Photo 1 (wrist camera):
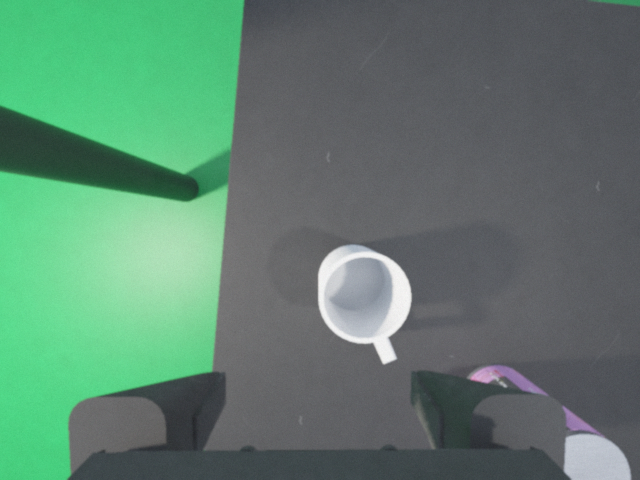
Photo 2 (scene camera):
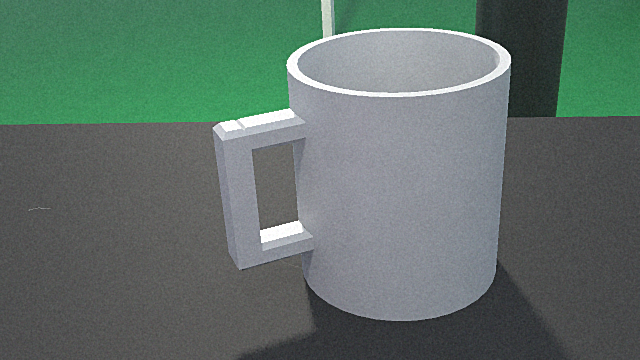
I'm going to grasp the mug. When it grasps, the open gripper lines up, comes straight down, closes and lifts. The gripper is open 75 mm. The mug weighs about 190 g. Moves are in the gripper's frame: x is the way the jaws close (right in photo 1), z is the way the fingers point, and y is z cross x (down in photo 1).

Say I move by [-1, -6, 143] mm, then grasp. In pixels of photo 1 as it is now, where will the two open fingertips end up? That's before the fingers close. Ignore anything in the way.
[275, 290] and [358, 290]

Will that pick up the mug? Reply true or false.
true

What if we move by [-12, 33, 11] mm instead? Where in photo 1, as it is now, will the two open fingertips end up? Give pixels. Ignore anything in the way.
[208, 446] and [375, 445]

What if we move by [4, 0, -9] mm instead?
[228, 401] and [428, 400]
